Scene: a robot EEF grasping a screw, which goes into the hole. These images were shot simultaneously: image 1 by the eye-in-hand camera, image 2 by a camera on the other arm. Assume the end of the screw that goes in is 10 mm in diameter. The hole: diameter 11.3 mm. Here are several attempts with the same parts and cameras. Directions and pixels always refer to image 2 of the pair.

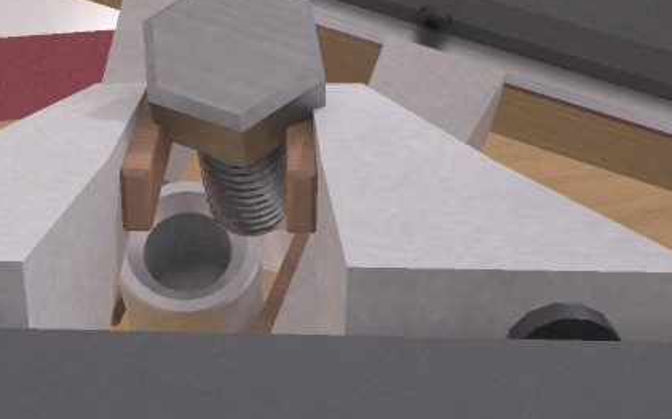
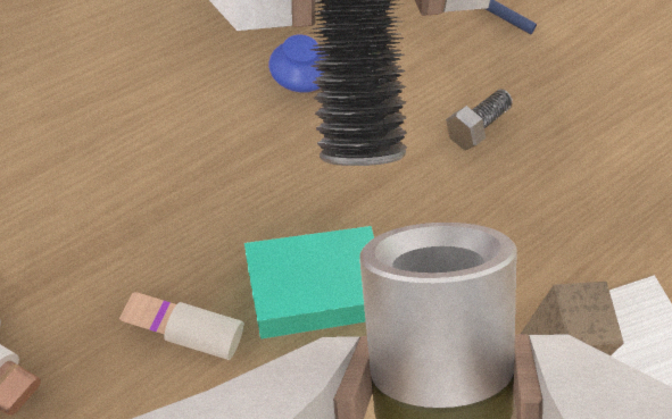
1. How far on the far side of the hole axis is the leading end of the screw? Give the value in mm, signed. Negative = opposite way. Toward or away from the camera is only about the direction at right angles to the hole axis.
-1.8
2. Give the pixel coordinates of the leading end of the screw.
(363, 157)
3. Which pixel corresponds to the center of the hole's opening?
(437, 247)
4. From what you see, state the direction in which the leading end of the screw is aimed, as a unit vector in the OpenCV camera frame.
[0.03, 0.90, 0.44]

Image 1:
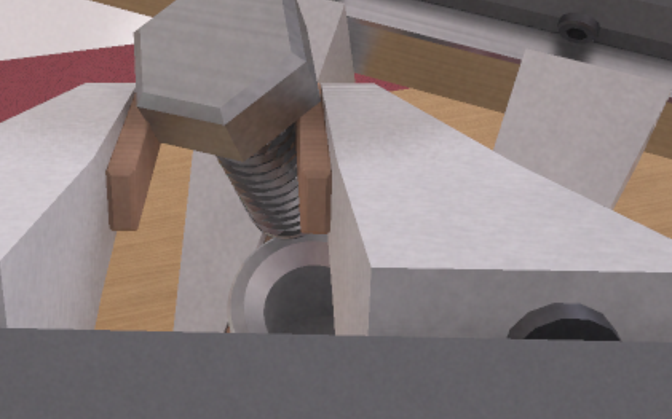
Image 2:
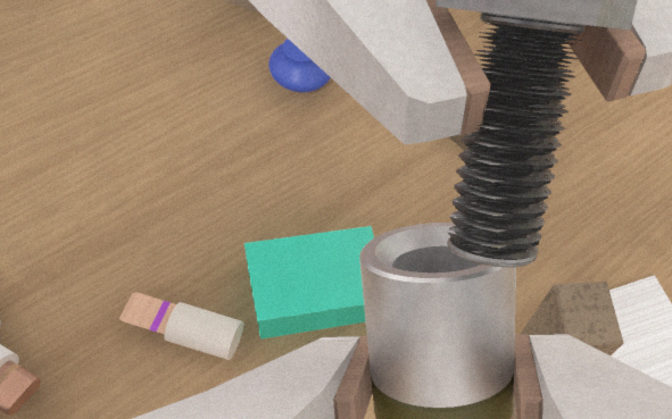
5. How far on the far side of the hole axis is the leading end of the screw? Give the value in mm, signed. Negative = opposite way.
-9.4
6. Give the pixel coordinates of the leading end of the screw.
(491, 252)
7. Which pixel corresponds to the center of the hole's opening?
(437, 247)
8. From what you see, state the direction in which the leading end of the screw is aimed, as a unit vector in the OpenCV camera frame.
[-0.11, 0.89, 0.44]

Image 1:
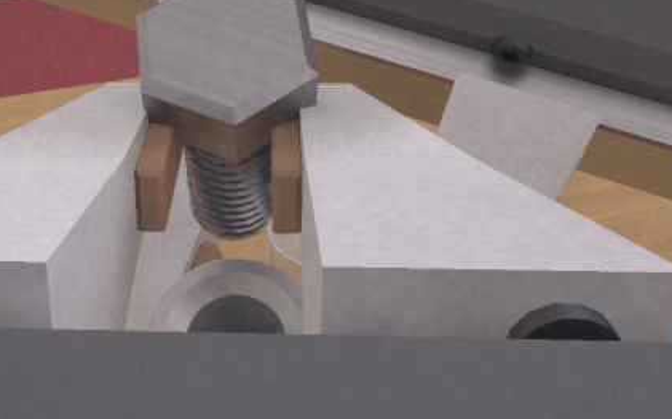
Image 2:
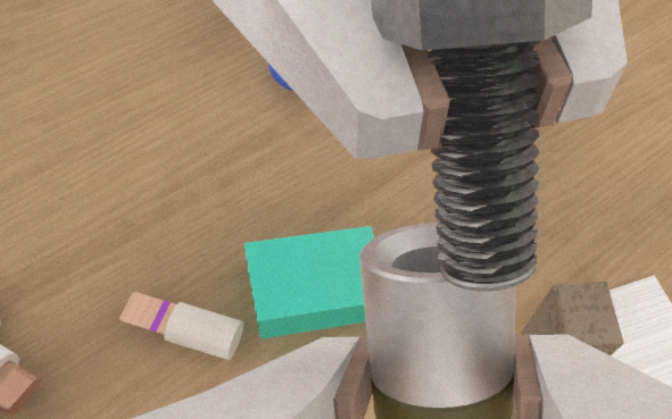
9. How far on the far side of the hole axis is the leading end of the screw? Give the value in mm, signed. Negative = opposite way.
-13.6
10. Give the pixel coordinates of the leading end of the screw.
(487, 269)
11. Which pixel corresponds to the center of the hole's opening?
(437, 247)
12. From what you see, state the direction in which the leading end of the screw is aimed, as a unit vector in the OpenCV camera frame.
[0.09, 0.83, 0.54]

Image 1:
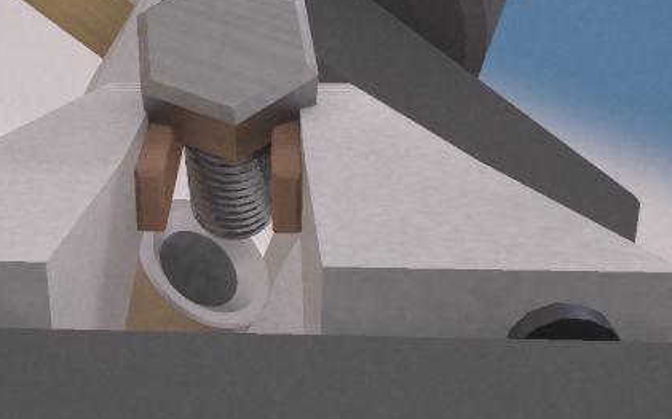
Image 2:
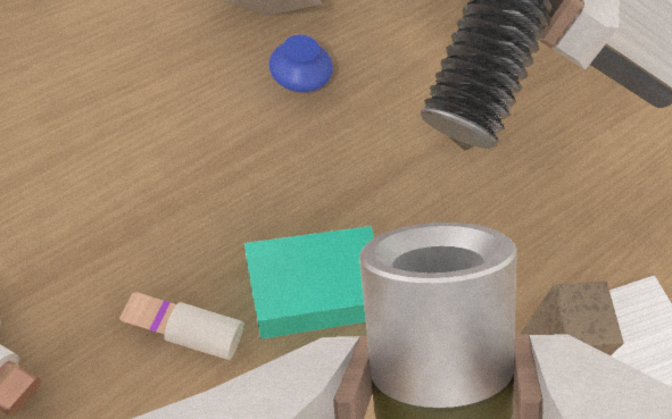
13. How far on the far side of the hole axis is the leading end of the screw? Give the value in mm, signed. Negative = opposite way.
3.6
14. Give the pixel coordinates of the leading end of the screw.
(457, 131)
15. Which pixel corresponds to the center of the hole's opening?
(437, 247)
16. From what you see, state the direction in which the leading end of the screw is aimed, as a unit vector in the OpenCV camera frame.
[-0.39, 0.91, 0.10]

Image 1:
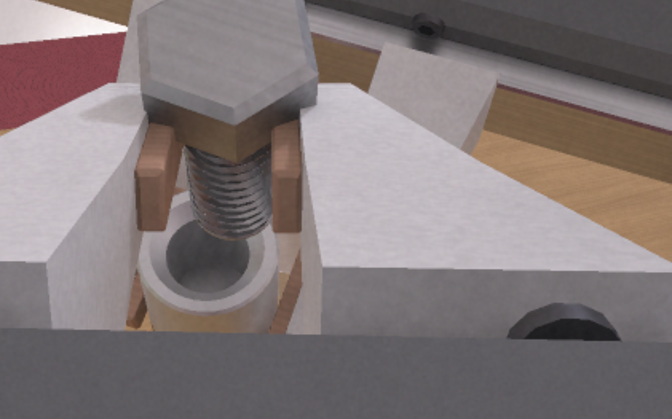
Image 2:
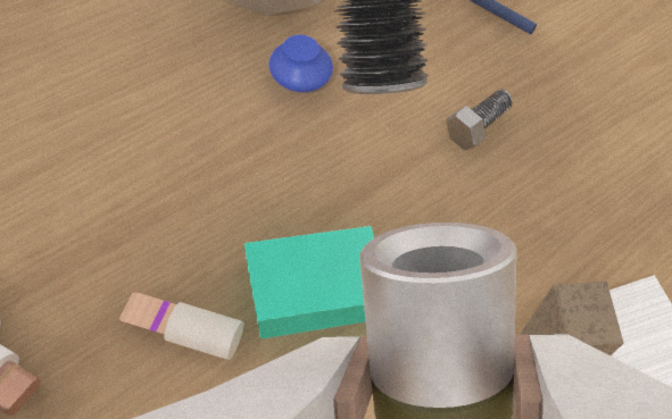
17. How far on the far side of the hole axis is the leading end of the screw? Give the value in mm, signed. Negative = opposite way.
2.7
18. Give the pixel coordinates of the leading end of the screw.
(385, 86)
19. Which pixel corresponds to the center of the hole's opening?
(437, 247)
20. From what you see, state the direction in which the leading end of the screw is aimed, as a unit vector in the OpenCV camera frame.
[0.06, 0.87, 0.48]
